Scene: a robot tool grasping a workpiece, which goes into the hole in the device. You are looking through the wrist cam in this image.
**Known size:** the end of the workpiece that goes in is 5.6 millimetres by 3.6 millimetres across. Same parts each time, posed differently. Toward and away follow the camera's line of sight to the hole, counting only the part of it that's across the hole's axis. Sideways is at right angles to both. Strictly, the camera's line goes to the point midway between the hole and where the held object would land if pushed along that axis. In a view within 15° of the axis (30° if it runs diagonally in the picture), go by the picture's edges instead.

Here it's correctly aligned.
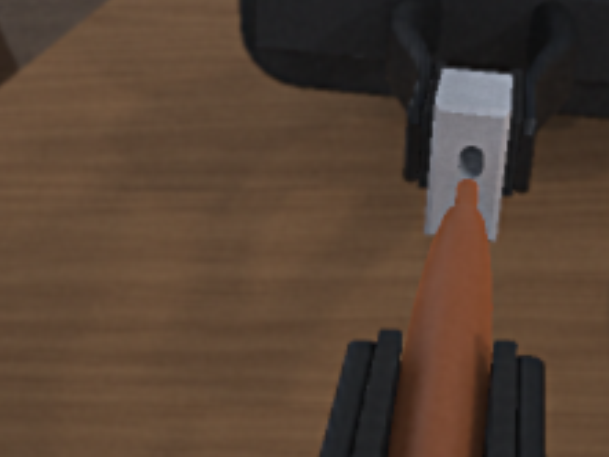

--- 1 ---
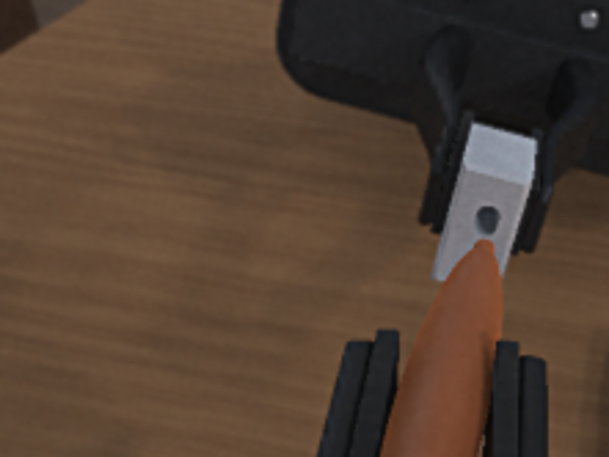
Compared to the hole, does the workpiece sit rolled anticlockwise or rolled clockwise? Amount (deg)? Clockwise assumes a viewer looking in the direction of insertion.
0°
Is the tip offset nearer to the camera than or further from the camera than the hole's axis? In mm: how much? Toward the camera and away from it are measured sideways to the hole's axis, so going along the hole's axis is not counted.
2.8 mm nearer
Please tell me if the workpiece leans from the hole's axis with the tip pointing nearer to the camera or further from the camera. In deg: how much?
14° further
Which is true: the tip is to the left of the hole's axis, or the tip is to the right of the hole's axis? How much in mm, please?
0.3 mm right

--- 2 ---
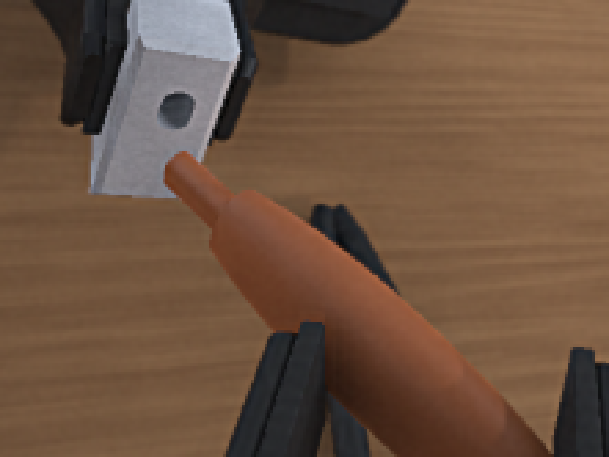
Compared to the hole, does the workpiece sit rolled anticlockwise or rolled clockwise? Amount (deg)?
11° anticlockwise
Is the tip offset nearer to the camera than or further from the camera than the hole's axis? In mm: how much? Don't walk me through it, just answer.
1.6 mm further
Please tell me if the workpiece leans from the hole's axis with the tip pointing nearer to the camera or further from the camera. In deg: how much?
14° nearer
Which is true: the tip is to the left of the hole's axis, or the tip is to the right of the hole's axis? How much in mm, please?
0.6 mm left

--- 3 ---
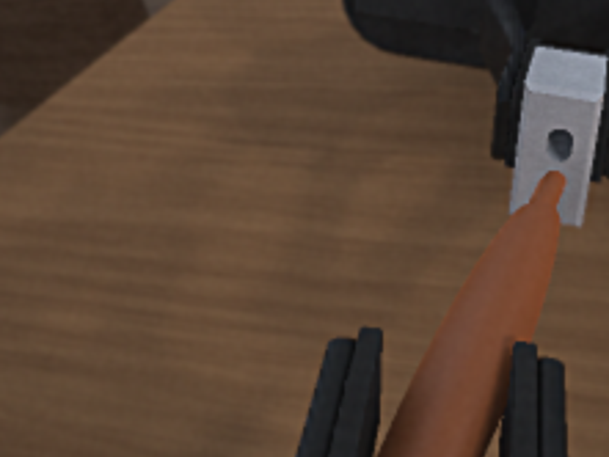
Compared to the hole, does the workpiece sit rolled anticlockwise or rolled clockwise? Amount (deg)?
27° clockwise
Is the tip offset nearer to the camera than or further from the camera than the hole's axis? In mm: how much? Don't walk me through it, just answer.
1.2 mm further
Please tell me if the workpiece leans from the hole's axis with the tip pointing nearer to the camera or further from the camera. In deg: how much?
4° nearer
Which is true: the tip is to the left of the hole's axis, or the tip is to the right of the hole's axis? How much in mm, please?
0.1 mm left

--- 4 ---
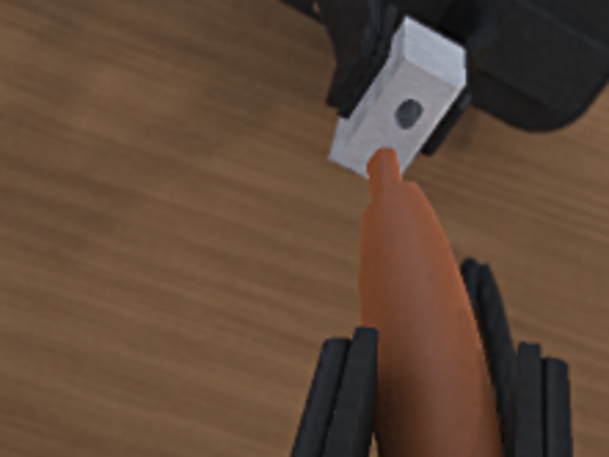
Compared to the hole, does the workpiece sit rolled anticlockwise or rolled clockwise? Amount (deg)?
3° clockwise
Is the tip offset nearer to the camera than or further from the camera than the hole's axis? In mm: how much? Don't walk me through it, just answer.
2.3 mm nearer
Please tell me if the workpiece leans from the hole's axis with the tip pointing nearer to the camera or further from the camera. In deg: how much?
5° nearer
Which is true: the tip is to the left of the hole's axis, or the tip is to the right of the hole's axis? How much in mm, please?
3.5 mm left

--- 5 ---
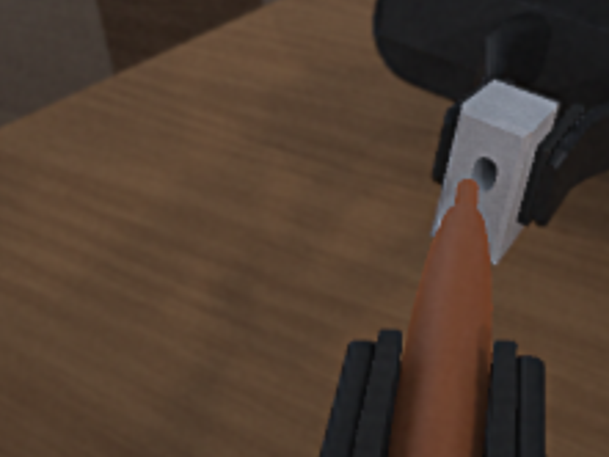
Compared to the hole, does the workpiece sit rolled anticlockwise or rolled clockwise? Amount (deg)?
7° anticlockwise
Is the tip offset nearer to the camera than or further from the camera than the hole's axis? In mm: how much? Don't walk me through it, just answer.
0.1 mm nearer
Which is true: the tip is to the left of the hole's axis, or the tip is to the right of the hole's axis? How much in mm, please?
0.1 mm right

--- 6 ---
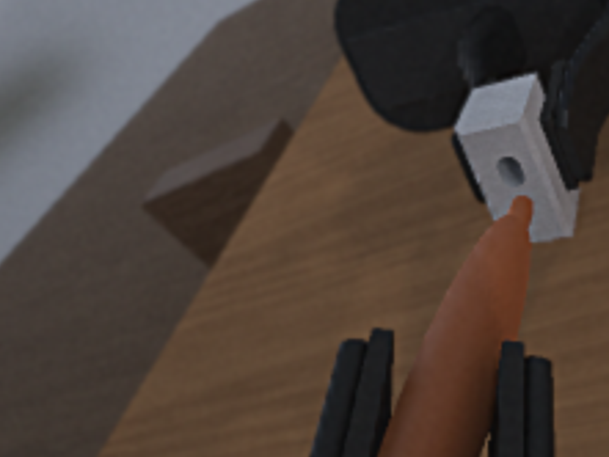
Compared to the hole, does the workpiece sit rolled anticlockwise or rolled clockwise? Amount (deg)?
26° clockwise
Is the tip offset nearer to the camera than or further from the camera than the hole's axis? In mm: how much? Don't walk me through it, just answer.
1.9 mm nearer
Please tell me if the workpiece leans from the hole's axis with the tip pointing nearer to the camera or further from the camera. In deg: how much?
7° further
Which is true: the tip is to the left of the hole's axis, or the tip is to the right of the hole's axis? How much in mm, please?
3.6 mm right

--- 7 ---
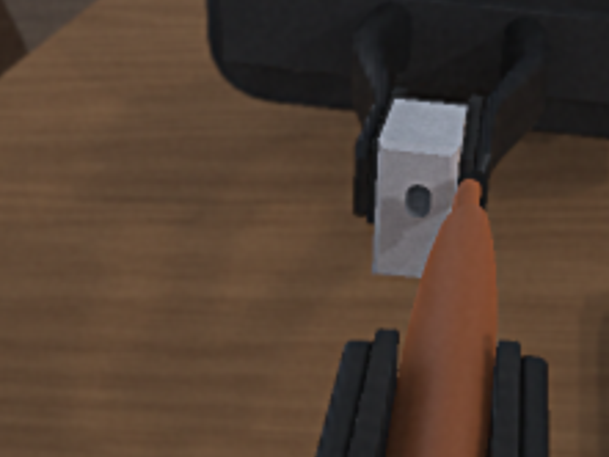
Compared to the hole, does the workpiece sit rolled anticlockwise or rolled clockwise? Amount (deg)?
17° clockwise
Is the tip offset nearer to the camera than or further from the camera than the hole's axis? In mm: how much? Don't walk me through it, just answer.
4.8 mm nearer
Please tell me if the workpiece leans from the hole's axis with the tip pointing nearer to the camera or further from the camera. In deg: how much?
1° further
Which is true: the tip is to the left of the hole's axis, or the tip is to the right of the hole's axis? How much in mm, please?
7.6 mm right
